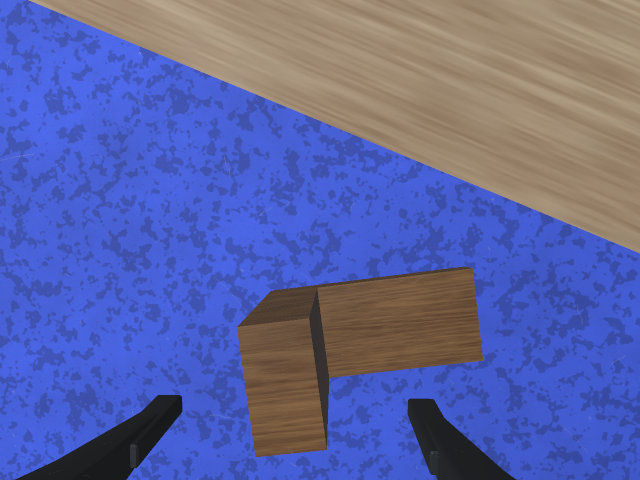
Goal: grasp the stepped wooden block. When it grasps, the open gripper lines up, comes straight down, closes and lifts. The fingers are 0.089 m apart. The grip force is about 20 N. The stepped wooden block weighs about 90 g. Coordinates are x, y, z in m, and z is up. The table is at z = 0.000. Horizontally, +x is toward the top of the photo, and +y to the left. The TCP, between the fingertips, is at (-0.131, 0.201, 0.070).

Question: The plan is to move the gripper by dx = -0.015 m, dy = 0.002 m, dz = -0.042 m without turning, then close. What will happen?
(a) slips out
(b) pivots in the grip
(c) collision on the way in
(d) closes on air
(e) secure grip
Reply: e
